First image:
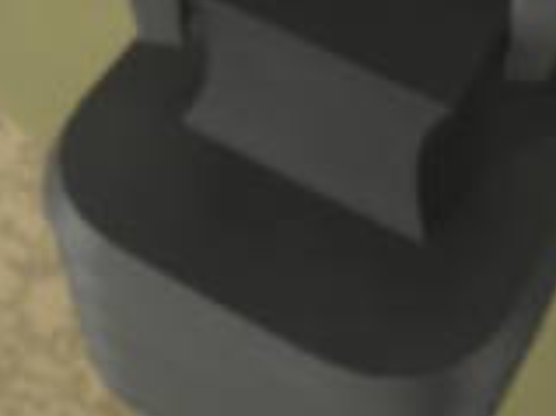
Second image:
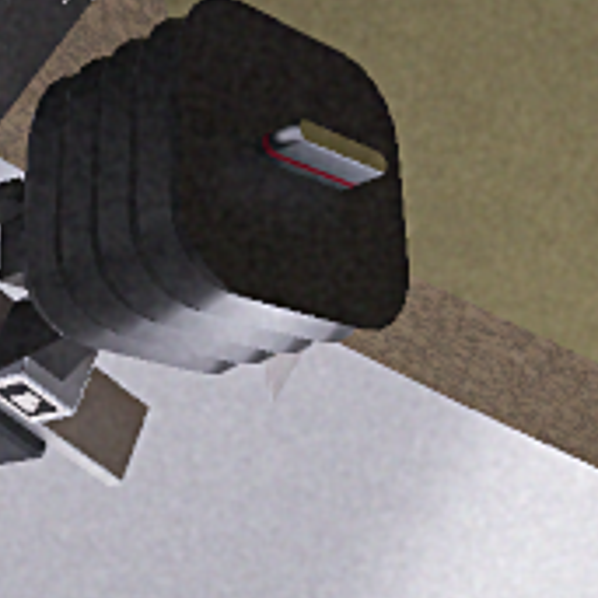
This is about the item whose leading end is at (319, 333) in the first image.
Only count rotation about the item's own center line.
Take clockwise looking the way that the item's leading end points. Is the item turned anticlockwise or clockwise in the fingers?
clockwise
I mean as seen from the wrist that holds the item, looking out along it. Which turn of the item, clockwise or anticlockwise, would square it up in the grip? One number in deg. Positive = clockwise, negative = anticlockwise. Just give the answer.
-24
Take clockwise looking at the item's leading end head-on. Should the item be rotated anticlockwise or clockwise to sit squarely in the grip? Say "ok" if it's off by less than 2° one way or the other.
clockwise
